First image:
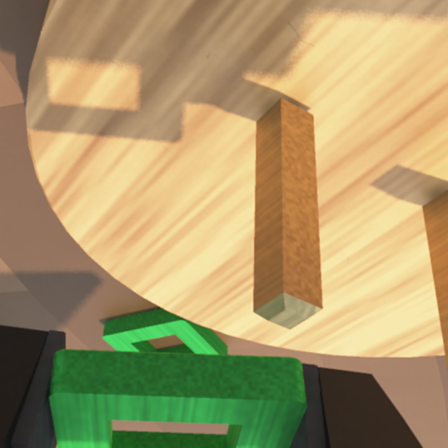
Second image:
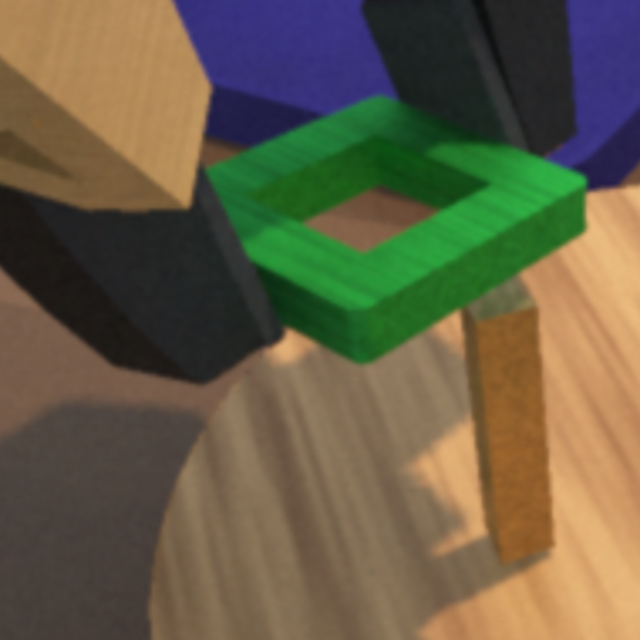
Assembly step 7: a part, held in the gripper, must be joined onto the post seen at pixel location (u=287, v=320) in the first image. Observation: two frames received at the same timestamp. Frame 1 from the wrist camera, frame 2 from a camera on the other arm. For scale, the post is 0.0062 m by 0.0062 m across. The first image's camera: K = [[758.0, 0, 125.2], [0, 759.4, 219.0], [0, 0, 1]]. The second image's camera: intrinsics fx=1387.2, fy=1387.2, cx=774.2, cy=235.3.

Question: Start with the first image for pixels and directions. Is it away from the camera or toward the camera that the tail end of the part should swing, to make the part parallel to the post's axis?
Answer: Away
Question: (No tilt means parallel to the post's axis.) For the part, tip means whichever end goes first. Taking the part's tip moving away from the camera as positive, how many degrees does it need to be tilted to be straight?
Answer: -1.6°
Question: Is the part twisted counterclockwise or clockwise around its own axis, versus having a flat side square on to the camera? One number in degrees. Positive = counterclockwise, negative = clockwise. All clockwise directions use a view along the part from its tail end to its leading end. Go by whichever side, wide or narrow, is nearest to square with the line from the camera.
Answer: -2.6
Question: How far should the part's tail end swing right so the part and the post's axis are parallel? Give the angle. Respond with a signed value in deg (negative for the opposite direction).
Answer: -4.5
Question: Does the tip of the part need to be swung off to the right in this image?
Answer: Yes.
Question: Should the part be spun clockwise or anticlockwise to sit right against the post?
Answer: clockwise
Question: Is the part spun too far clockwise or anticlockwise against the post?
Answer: anticlockwise
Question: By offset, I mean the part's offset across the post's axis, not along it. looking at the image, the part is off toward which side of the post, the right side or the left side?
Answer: the left side
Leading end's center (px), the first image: (172, 407)
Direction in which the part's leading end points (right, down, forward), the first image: [0.04, -0.77, 0.63]
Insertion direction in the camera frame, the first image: [0.12, -0.79, 0.60]
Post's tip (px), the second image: (496, 284)
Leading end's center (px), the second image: (375, 242)
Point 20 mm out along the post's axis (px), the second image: (479, 106)
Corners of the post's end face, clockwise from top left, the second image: (473, 278), (507, 270), (519, 290), (483, 299)
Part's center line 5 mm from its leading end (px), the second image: (369, 190)
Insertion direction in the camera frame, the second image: [-0.04, 0.81, 0.58]
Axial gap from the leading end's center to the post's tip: 13.1 mm
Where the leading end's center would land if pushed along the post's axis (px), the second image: (393, 358)
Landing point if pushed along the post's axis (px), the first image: (180, 310)
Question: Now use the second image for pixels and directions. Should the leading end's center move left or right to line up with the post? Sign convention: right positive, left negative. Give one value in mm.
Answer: 10.1
